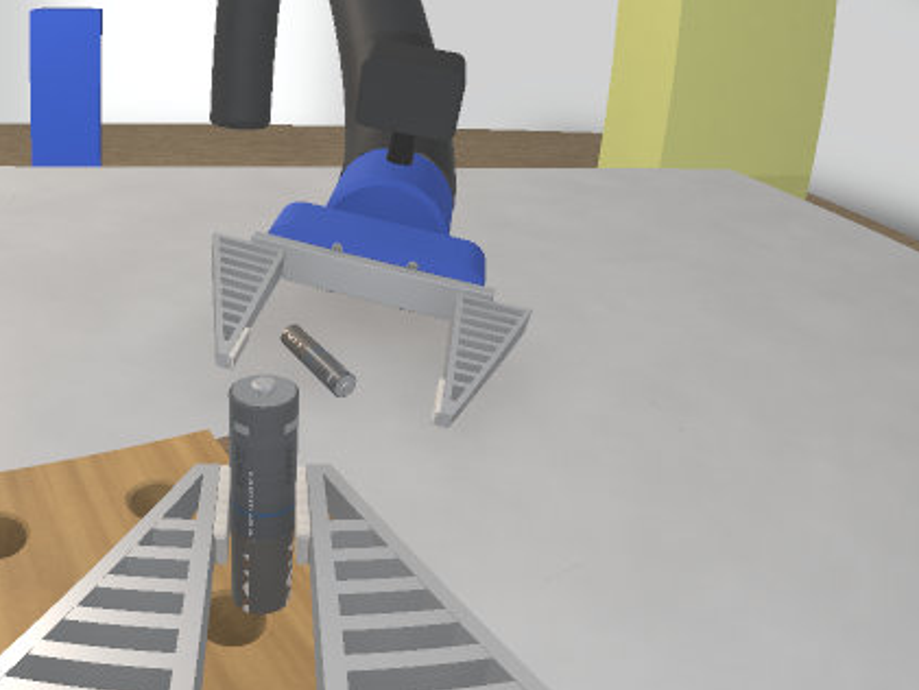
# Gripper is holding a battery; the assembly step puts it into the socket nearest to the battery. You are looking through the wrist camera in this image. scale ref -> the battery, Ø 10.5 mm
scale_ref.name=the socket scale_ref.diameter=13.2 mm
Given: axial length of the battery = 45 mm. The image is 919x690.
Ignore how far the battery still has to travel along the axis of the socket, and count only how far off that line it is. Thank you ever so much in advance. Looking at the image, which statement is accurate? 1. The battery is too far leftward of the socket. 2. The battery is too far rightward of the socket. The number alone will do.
2
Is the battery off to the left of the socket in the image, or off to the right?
It's off to the right.
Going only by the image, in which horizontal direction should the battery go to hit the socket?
Leftward
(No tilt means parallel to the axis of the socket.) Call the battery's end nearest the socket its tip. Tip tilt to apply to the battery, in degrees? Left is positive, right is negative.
+4°
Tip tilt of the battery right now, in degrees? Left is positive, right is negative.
-4°
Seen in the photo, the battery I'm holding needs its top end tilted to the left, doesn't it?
No
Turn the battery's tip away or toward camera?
away
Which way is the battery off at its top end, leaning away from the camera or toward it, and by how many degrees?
Away from the camera, 4°
